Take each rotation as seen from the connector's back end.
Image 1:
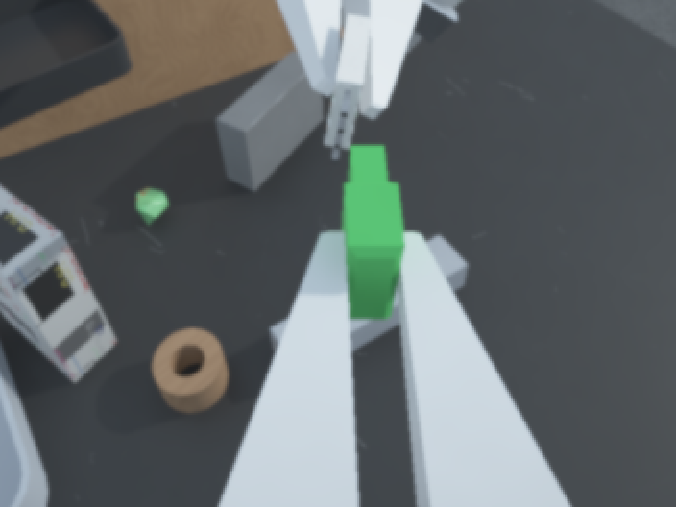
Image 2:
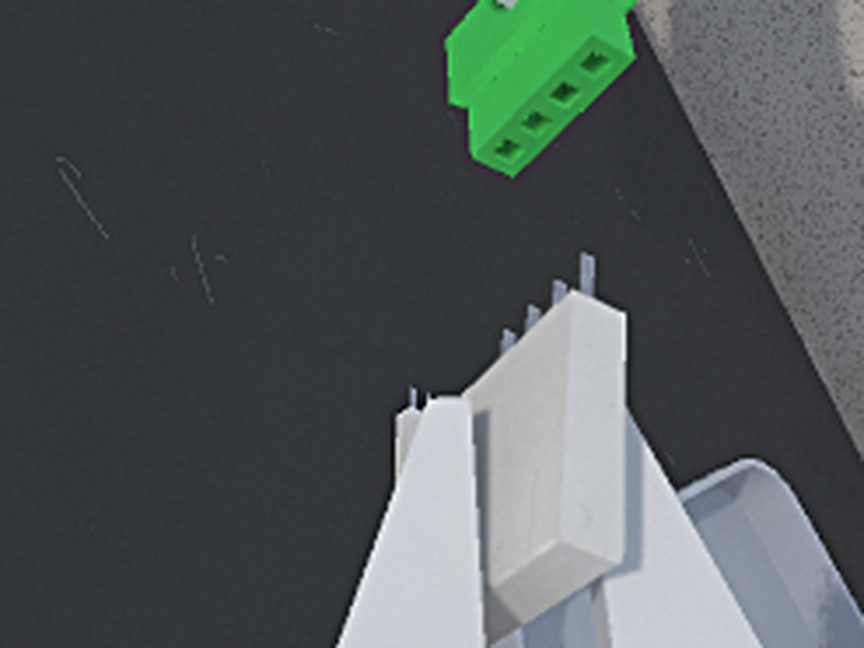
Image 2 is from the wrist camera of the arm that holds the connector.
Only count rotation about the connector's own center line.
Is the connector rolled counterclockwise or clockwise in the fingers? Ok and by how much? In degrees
clockwise, 28.5 deg
